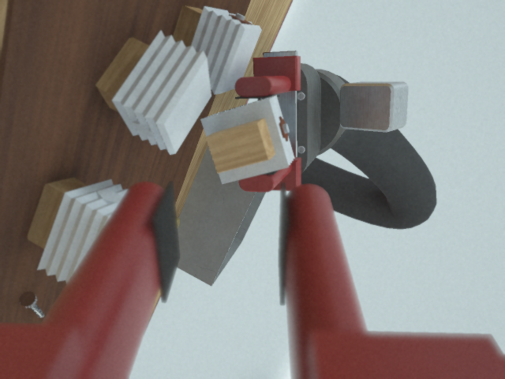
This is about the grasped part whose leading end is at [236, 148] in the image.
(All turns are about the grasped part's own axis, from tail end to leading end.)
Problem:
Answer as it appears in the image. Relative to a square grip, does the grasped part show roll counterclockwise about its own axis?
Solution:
Yes
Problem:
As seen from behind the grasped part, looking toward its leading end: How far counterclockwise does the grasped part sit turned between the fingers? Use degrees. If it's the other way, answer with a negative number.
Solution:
-15
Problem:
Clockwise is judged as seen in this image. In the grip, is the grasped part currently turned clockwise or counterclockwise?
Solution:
Counterclockwise
